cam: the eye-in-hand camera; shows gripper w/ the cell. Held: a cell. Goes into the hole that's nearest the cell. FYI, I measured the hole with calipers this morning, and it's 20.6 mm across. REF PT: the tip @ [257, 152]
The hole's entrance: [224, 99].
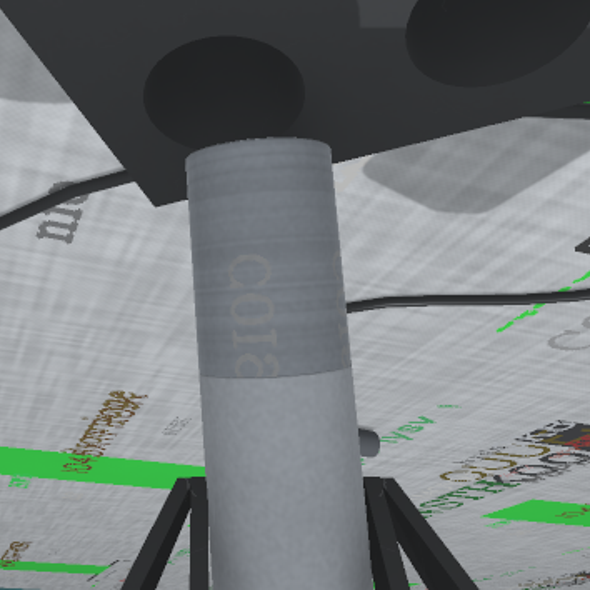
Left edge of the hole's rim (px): [144, 104]
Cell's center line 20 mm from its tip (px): [270, 312]
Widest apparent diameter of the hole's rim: 162 px
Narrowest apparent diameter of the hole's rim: 116 px
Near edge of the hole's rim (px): [219, 36]
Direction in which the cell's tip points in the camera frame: [-0.07, -0.99, 0.15]
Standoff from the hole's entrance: 5.6 mm
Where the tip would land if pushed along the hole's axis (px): [255, 120]
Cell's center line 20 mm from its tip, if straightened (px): [266, 292]
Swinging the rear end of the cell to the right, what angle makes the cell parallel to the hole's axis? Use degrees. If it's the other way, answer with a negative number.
-1
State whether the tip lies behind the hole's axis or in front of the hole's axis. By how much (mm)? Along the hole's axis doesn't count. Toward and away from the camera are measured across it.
Behind, 4.2 mm
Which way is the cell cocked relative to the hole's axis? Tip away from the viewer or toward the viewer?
Toward
